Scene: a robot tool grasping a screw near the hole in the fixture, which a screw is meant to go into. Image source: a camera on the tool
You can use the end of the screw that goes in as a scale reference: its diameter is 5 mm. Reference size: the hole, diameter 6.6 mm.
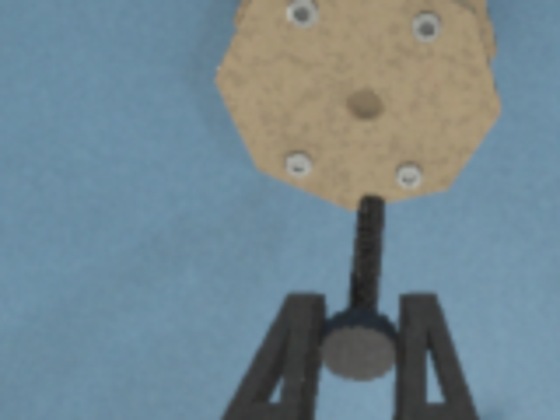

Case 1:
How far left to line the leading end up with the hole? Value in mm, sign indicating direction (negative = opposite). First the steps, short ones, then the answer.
Leading end at (372, 204), hole at (365, 106)
Gap along the axis ≈ 25.7 mm
Pushed straight in, it lands at (379, 124)
Its miss has a component of 16.1 px right
Scale that way ≈ 5.2 px/mm
Offset = 16.1 / 5.2 = 3.1 mm
So: 3.1

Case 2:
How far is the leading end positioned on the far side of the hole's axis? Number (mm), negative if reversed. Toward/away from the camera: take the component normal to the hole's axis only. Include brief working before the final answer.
Leading end at (372, 204), hole at (365, 106)
Gap along the axis ≈ 25.7 mm
Pushed straight in, it lands at (379, 124)
Its miss has a component of 16.4 px away from the camera
Scale that way ≈ 4.48 px/mm
Offset = 16.4 / 4.48 = 3.7 mm
So: 3.7

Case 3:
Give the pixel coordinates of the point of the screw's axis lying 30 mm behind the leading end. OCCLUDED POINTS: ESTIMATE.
(361, 320)

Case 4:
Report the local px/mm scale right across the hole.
5.2

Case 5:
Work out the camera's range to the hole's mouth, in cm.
20.3 cm

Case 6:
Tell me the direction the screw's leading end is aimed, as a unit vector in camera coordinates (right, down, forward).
[0.00, -0.70, 0.71]

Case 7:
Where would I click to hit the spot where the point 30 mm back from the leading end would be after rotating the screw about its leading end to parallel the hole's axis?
(361, 320)
